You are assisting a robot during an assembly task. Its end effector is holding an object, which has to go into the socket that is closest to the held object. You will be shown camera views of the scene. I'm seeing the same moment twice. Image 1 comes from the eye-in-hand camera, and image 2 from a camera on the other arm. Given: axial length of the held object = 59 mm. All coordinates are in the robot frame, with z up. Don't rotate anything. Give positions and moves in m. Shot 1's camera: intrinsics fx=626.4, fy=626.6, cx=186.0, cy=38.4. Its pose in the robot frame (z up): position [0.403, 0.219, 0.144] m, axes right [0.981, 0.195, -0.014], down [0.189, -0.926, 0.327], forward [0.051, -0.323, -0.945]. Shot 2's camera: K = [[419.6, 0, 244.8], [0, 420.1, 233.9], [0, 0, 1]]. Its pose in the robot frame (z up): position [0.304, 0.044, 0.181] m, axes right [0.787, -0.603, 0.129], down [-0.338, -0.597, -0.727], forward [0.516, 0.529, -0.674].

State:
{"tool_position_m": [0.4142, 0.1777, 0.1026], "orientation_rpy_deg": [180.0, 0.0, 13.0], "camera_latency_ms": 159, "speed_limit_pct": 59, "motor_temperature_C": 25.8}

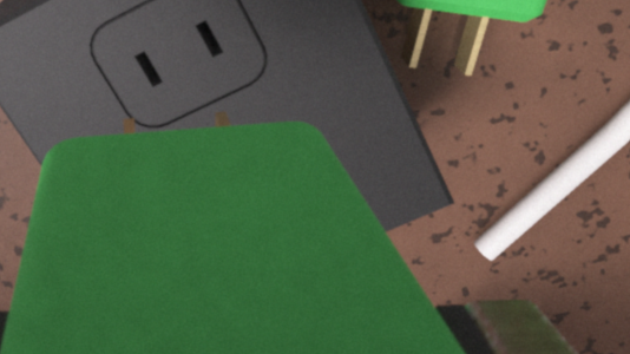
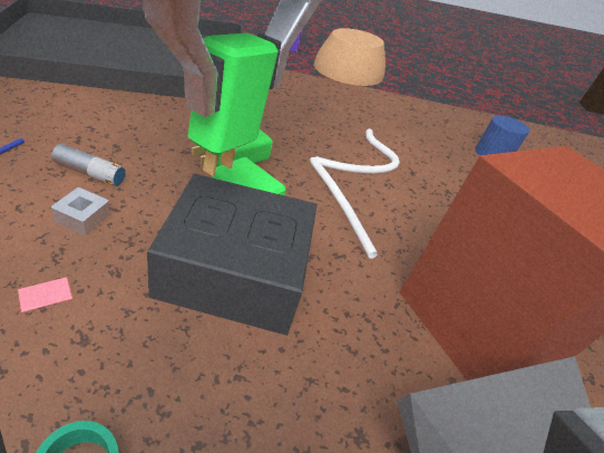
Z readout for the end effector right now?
0.1026 m
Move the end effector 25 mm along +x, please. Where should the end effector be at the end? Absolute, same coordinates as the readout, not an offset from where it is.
[0.4392, 0.1777, 0.1026]
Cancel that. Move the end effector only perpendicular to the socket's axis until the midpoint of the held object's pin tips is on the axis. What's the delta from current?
[-0.0005, 0.0009, 0.0000]
